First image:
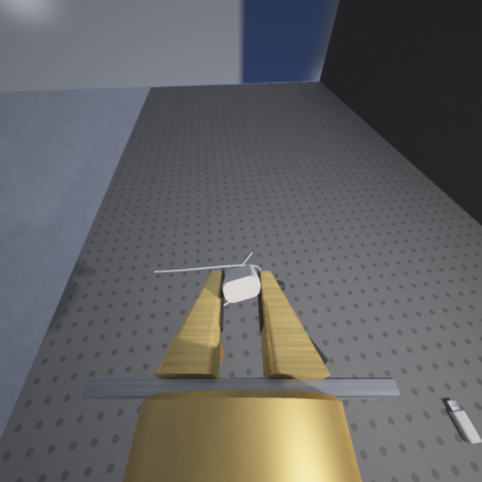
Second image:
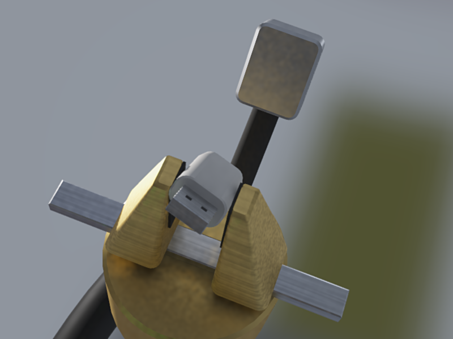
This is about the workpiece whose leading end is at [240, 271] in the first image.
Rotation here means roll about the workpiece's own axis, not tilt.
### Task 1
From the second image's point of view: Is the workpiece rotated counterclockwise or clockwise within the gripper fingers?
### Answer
Clockwise
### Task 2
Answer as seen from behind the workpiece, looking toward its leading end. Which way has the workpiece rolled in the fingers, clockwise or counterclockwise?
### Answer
Counterclockwise
